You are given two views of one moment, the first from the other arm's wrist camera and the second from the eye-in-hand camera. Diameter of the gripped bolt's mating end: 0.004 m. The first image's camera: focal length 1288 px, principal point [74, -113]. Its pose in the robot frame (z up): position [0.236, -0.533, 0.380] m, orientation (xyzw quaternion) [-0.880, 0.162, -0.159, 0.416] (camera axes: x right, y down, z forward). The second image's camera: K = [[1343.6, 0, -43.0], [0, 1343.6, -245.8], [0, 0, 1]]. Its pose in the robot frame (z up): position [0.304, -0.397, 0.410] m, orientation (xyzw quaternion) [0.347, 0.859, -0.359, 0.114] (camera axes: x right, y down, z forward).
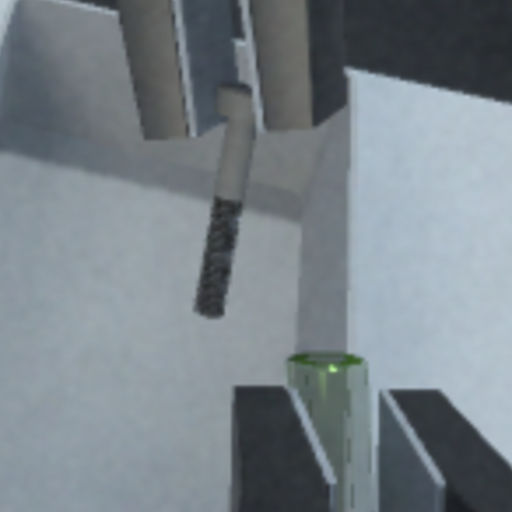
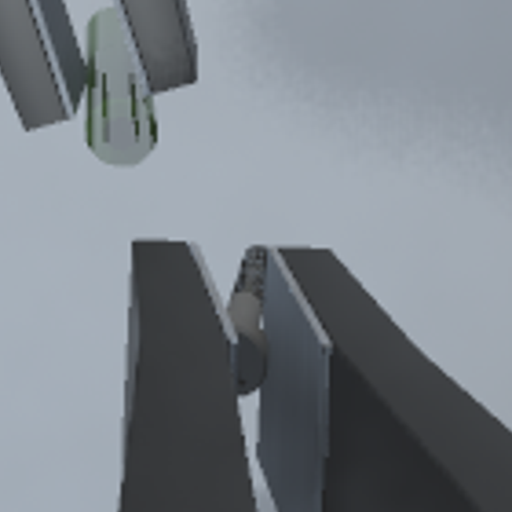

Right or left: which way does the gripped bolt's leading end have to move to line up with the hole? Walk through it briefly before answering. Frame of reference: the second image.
Tip at [260, 260], hole at [121, 134]
Gap along the axis ≈ 1.7 mm
Pushed straight in, it lands at [258, 253]
Its miss has a component of 115.5 px right
Scale that way ≈ 8.15 px/mm
Offset = 115.5 / 8.15 = 14.2 mm
So: left
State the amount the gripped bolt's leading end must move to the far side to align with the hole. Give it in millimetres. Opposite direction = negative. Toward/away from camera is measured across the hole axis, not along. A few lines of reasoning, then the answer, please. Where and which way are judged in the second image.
The second image: tip at [260, 260], hole at [121, 134]
The first image: tip at [208, 313], hole at [326, 359]
Let g be the gap along the axis, d the offset away from the second image's camera, and s the offset to the right in the second image
s ≈ 14.2 mm
In the second image it looks 15.4 mm out along the axis: 0.39 g + 0.91 d - 0.1 s = 15.4
In the first image it looks 5.0 mm out along the axis: 0.98 g + 0.19 d = 5.0
Solving: g = 1.7 mm, d = 17.8 mm
So: -17.8
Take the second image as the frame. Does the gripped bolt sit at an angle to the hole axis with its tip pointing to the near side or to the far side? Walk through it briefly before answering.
Tip at [260, 260]
20 mm back along its center line: [240, 326]
If it were straight, that would be at [283, 353]
The difference has a component of 28.2 px to the near side
At about 8.71 px/mm, that's 28.2 / 8.71 = 3.2 mm
Its tail end leans asin(3.2 / 20) = 9° that way, so its tip points to the far side
So: far side
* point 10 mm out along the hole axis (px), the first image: [323, 265]
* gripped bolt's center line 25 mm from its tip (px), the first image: [242, 119]
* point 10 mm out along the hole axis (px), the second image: [123, 169]
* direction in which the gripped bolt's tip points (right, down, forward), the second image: [0.32, 0.00, 0.95]
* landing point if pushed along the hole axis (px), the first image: [208, 327]
